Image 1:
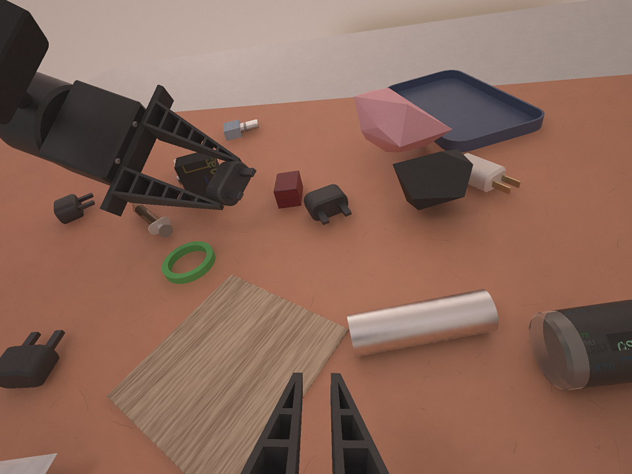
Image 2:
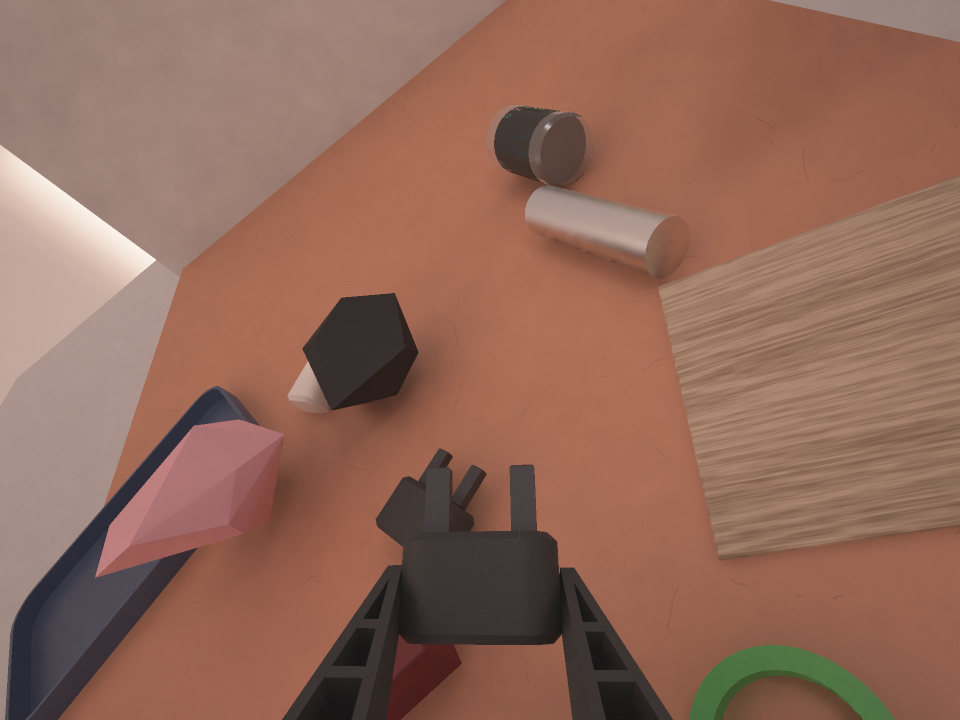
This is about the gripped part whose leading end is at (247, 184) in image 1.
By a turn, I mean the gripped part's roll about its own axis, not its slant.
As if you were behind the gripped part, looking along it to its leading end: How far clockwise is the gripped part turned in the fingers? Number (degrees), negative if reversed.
-7
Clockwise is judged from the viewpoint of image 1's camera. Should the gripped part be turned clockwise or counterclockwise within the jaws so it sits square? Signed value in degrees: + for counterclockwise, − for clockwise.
+7
